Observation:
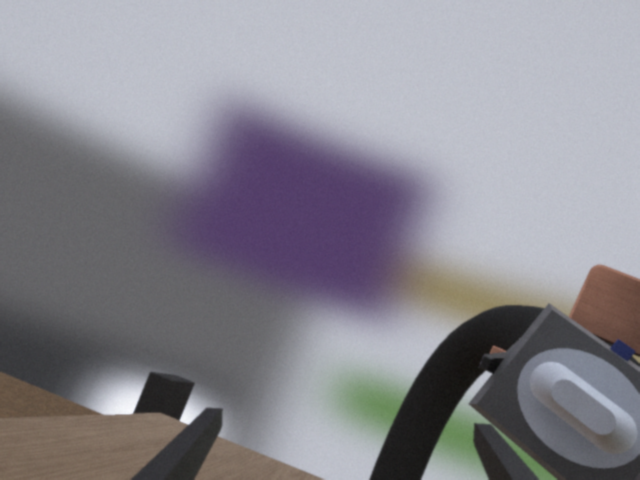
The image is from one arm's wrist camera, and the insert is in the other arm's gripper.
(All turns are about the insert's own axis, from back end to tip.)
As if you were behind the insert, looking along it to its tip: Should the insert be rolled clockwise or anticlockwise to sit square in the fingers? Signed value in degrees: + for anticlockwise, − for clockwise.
-15

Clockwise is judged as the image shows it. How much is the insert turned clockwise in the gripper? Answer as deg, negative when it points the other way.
15
